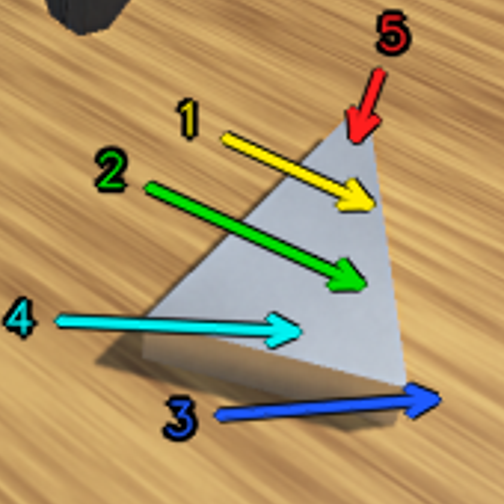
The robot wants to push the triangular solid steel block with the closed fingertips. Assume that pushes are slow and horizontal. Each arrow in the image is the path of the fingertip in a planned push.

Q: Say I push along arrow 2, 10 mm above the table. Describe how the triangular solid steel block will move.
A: It slides, and turns clockwise by about 30° (seen from above).
